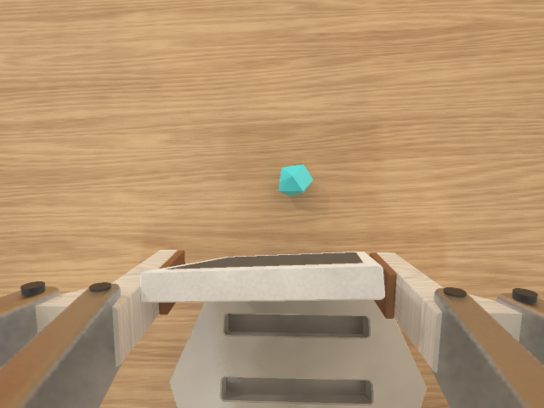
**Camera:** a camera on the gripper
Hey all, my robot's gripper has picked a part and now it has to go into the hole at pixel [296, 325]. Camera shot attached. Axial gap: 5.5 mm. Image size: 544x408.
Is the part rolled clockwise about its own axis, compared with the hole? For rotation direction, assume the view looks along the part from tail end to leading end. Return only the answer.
no
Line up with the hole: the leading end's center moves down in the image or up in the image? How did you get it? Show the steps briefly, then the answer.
Leading end at [292, 263], hole at [296, 325]
Gap along the axis ≈ 5.5 mm
Pushed straight in, it lands at [292, 264]
Its miss has a component of 61.4 px up in the image
Scale that way ≈ 2.48 px/mm
Offset = 61.4 / 2.48 = 24.8 mm
So: down
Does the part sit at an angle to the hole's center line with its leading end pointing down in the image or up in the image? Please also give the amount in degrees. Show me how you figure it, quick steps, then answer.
Leading end at [292, 263]
50 mm back along its center line: [266, 278]
If it were straight, that would be at [297, 252]
The difference has a component of 25.5 px down in the image
At about 3.77 px/mm, that's 25.5 / 3.77 = 6.8 mm
Its tail end leans asin(6.8 / 50) = 8° that way, so its leading end points up in the image
So: up, 8°
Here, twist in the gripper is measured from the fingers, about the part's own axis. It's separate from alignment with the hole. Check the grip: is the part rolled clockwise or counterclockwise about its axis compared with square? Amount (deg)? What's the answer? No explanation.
counterclockwise, 3°
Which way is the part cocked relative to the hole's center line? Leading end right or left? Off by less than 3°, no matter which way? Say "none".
right
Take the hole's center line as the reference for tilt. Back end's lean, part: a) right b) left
b
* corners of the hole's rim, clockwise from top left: [224, 313], [368, 316], [369, 338], [223, 335]
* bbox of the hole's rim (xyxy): [223, 313, 369, 338]
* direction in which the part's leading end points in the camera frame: [0.20, 0.09, 0.98]
